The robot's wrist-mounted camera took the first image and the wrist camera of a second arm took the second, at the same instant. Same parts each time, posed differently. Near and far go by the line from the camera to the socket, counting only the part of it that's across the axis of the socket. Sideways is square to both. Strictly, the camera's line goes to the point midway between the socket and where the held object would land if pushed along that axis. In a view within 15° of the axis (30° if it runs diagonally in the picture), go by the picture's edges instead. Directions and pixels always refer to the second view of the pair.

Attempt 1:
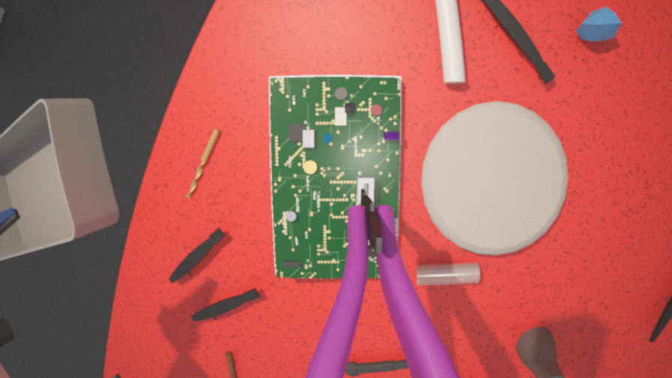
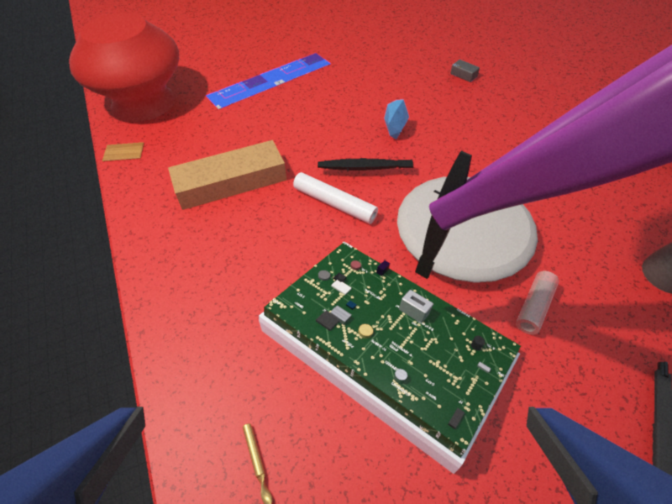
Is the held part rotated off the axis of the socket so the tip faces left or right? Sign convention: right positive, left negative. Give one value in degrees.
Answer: 0

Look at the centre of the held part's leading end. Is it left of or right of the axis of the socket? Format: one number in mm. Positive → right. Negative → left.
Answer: -2.9

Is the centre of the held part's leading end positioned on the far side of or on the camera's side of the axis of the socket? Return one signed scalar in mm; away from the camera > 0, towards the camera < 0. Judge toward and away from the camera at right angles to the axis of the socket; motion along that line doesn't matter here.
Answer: -3.1

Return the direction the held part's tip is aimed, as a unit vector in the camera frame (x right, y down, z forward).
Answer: [-0.12, 0.73, 0.68]

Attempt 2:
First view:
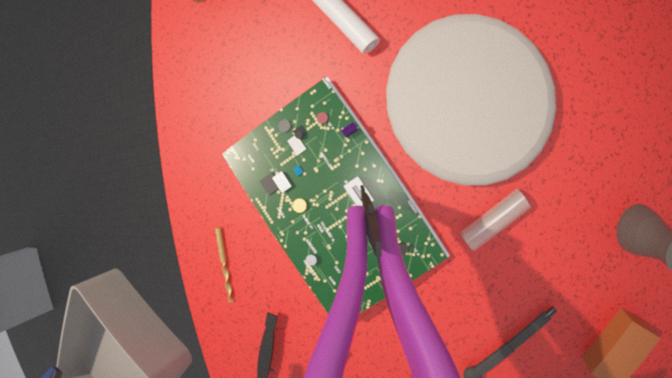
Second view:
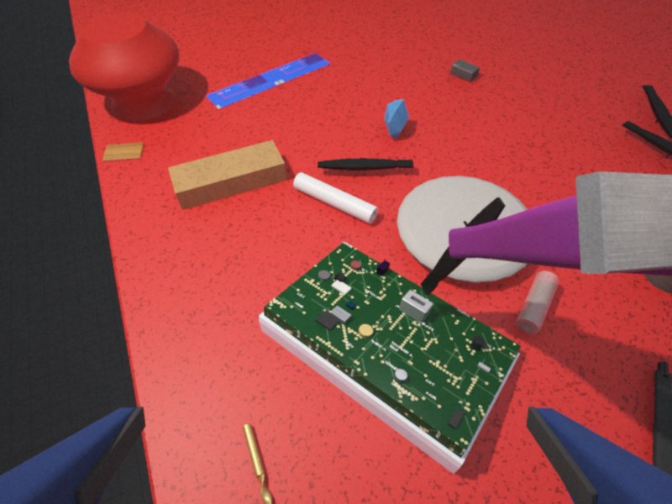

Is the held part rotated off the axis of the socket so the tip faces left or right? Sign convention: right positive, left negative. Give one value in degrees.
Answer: -13

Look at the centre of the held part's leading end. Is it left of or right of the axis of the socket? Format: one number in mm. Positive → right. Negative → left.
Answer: 1.3

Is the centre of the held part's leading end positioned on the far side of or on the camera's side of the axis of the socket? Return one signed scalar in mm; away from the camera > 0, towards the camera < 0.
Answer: 2.1

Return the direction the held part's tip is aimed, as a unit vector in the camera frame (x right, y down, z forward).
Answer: [-0.30, 0.58, 0.75]

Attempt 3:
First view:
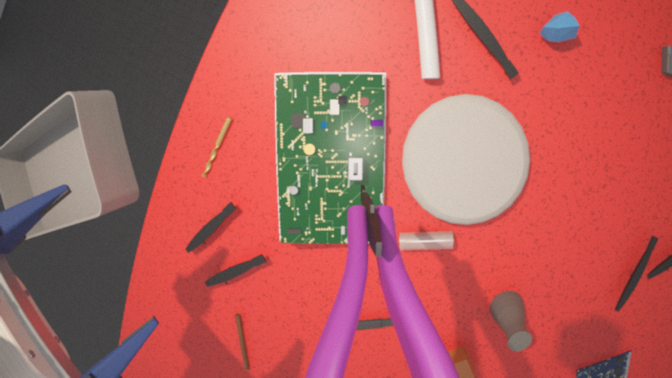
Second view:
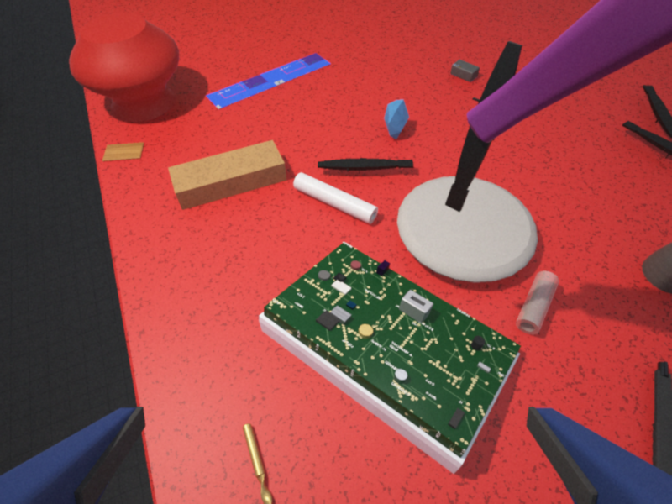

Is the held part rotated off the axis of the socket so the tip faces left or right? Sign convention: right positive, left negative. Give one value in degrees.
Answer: 0

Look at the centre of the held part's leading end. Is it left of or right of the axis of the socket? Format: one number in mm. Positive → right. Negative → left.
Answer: 0.0

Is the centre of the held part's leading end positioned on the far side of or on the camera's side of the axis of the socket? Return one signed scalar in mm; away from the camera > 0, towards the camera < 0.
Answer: 0.0

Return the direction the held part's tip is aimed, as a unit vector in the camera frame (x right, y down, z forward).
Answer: [-0.12, 0.73, 0.68]

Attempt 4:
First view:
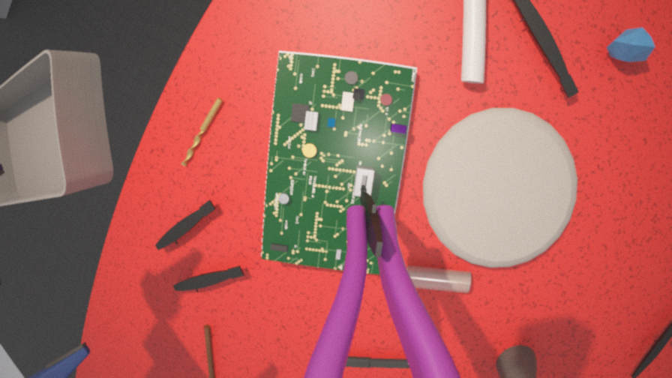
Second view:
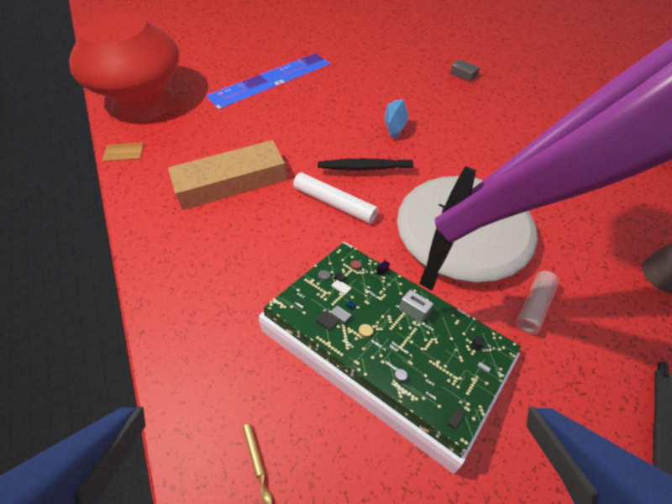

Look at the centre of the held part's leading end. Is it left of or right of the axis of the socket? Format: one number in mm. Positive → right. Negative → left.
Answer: 1.4

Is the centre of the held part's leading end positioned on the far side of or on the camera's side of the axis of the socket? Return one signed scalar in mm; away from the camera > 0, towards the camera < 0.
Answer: -1.5

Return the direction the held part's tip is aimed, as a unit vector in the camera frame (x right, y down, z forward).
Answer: [-0.13, 0.75, 0.64]
